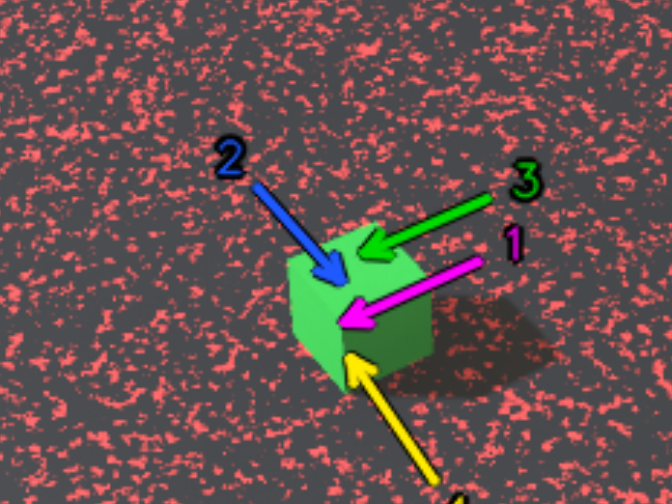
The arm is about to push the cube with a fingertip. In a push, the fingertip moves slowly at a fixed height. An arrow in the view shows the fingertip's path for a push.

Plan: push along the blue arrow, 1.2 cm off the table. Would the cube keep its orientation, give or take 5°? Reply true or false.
true
